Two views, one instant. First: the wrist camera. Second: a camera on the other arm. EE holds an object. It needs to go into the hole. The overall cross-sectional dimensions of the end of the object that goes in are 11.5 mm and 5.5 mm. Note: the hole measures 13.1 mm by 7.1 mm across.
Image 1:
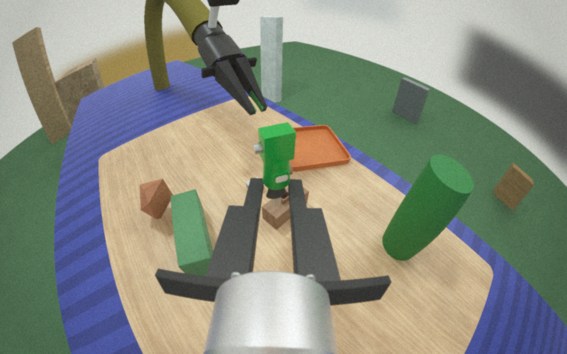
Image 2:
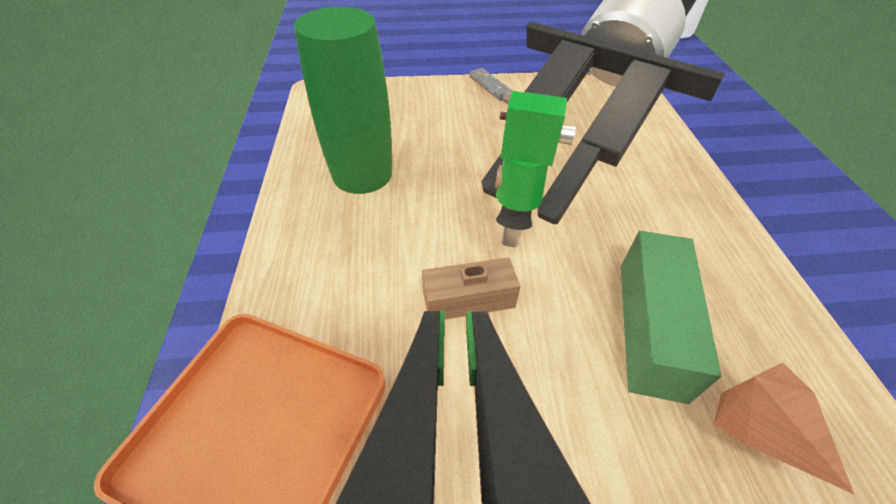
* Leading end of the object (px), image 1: (276, 204)
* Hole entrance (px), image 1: (285, 195)
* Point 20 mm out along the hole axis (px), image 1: (285, 183)
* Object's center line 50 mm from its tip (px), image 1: (276, 172)
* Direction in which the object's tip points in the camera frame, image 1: [-0.01, 0.70, 0.72]
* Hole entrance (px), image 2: (474, 271)
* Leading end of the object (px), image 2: (509, 243)
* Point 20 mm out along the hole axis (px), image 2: (476, 250)
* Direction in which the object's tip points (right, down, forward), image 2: [-0.03, 0.66, 0.75]
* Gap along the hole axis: 11 mm
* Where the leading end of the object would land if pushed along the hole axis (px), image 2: (507, 255)
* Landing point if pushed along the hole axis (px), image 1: (276, 210)

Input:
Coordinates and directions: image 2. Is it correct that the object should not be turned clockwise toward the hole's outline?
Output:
Yes

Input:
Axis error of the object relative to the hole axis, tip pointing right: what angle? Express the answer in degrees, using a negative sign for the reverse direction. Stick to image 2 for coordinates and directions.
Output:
-1

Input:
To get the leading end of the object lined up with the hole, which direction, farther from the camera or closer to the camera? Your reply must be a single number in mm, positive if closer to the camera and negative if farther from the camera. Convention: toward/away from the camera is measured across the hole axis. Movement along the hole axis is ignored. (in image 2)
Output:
17

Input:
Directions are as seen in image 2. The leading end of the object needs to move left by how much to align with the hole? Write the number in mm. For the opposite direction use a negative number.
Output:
20

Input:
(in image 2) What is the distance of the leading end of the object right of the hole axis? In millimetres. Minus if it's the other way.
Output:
20

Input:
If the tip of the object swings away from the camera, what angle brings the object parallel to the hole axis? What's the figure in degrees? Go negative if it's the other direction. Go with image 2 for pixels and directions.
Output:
1

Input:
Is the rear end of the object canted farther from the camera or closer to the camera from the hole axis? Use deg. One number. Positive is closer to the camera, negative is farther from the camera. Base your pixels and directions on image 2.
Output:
-1

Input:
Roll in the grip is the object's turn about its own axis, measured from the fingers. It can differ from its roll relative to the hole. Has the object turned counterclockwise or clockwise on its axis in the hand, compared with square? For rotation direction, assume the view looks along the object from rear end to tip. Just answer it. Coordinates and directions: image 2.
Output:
Counterclockwise
